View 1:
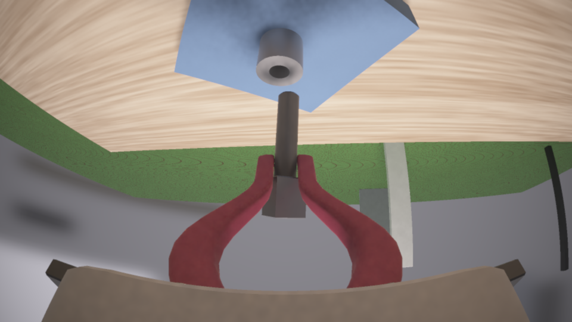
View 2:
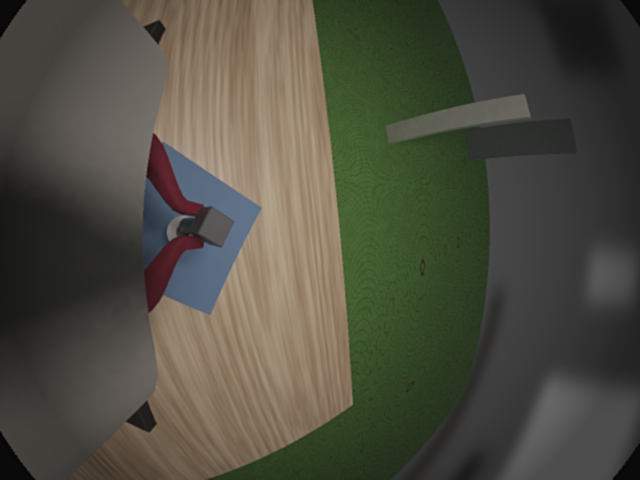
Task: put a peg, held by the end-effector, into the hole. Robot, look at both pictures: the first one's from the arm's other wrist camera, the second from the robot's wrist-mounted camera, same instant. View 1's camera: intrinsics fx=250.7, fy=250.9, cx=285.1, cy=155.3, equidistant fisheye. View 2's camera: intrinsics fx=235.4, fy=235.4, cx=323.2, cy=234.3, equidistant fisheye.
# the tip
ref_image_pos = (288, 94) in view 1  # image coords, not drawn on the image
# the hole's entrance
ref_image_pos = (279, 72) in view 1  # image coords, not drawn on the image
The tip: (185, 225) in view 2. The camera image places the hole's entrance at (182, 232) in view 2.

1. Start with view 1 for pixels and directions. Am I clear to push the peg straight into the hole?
Not yet. Swing the peg's rear end 10.4 degrees toward the viewer, pivoting on its tip. Move the peg 4.9 mm to the left and 0.8 mm toward the viewer. Then guide it straight in.
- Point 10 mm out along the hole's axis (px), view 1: (278, 89)
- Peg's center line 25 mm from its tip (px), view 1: (286, 149)
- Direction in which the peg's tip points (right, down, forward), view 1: [0.05, -0.98, 0.19]
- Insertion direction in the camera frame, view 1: [0.04, -0.93, 0.36]
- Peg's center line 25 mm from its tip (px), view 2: (197, 226)
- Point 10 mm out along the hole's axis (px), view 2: (183, 232)
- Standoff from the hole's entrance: 12.2 mm
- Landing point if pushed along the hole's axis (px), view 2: (184, 225)
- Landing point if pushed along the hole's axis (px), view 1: (289, 73)
